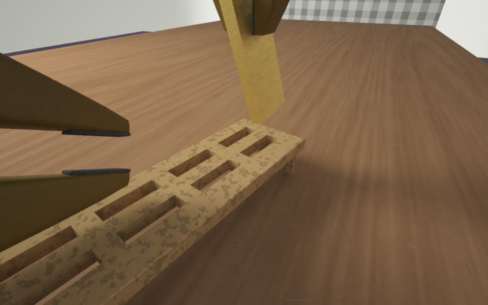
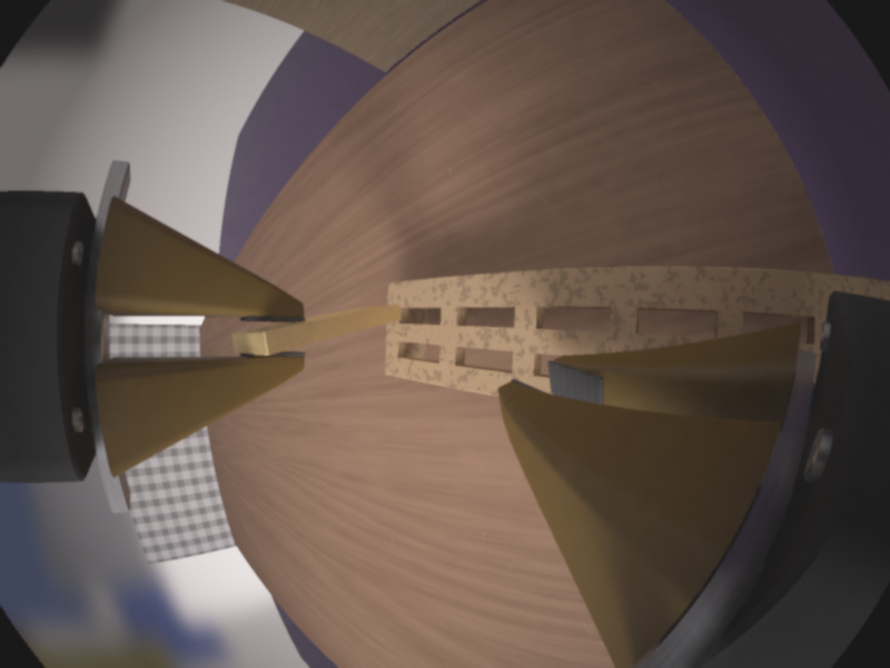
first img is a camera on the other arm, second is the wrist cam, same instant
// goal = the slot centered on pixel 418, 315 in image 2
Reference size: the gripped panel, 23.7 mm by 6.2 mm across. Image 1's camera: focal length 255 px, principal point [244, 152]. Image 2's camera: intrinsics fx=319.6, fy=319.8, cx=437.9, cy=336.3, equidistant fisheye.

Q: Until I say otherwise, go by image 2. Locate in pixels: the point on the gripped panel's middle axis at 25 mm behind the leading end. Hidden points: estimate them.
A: [331, 323]
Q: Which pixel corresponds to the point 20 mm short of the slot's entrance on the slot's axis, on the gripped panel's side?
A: [382, 313]
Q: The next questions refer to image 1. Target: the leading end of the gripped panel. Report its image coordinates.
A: [269, 112]
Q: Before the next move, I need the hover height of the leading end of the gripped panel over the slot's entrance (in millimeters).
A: 16.4
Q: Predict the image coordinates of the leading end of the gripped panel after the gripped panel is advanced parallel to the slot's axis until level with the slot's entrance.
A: [267, 139]
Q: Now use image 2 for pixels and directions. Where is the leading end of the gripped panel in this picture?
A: [377, 313]
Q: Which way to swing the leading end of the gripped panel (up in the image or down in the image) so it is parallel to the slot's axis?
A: down
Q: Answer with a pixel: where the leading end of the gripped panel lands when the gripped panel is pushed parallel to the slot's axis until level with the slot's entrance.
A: [406, 315]
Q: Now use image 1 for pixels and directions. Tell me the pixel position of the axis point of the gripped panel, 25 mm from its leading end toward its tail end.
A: [258, 64]
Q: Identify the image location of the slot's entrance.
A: [259, 145]
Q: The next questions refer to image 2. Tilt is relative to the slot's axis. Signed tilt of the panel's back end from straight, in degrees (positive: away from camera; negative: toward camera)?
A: -11°
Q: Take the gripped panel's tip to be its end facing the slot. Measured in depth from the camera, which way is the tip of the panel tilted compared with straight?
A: Away from the camera
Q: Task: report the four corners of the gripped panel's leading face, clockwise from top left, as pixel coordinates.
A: [356, 308], [399, 304], [401, 319], [358, 322]
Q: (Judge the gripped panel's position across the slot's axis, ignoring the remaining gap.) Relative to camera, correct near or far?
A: Near
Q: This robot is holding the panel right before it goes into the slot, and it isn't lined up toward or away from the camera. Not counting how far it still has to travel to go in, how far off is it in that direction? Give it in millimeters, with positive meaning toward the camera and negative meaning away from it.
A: -7.5 mm
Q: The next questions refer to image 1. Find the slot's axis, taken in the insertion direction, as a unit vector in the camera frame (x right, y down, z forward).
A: [0.00, 0.85, 0.53]
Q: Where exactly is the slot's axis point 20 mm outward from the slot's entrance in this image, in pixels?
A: [261, 110]
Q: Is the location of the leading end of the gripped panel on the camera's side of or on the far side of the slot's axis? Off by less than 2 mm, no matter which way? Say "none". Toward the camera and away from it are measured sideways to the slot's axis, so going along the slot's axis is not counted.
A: far side
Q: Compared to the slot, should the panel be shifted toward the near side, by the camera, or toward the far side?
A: Toward the near side, 6.3 mm.
